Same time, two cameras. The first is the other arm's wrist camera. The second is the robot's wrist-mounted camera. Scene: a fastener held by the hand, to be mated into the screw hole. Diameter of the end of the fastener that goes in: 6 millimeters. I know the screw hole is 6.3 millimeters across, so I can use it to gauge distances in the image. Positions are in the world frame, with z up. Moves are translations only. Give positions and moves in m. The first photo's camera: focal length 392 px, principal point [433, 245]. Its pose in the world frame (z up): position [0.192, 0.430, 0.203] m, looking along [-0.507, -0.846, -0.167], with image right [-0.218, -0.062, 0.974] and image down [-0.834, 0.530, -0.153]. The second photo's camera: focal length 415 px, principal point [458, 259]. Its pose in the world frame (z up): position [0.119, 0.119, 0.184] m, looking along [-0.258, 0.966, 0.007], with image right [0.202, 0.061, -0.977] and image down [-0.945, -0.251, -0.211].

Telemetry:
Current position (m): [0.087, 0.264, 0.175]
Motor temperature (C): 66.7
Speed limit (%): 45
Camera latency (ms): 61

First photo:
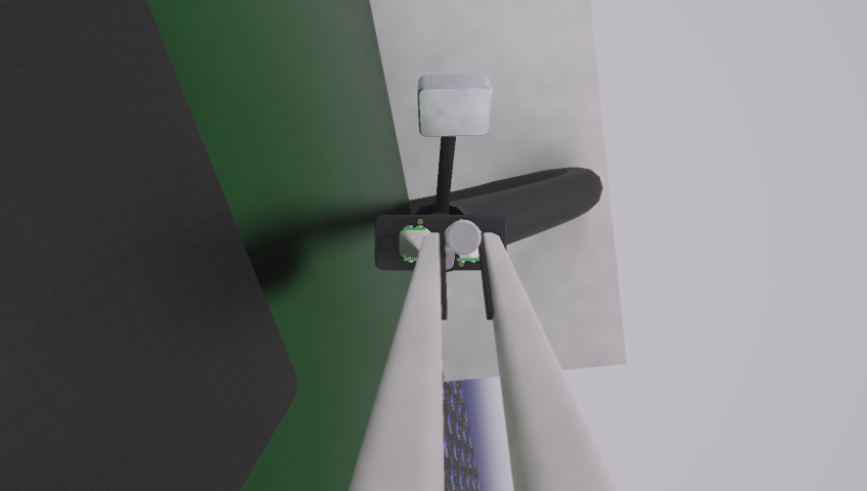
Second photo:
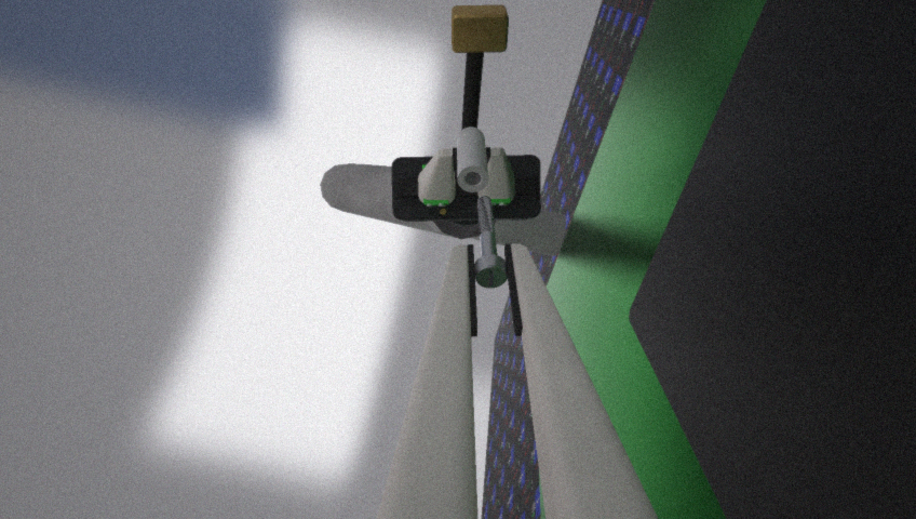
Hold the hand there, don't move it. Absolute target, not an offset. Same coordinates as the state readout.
[0.087, 0.264, 0.175]

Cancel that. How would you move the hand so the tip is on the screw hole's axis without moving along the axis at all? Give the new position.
[0.095, 0.258, 0.181]
